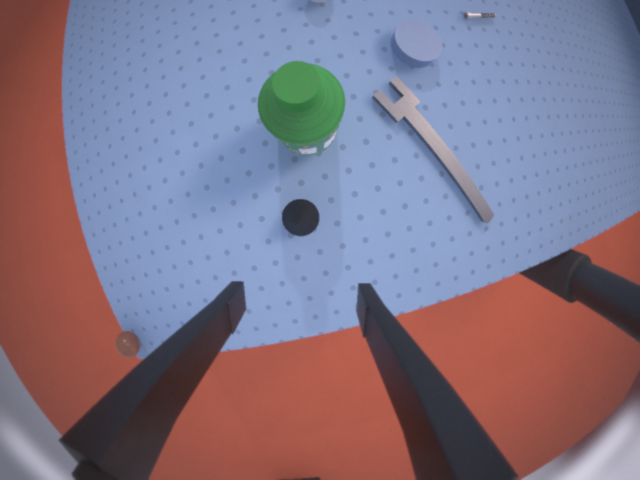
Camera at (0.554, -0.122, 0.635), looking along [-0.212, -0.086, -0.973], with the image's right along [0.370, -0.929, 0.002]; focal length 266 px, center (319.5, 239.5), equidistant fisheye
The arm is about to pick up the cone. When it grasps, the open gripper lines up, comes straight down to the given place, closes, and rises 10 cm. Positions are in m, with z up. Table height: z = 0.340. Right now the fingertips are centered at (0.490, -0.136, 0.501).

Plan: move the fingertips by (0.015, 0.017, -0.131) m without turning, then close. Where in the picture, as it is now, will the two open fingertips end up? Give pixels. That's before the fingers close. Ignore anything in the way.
(267, 222) and (329, 222)

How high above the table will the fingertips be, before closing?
0.030 m

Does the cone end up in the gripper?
Yes.
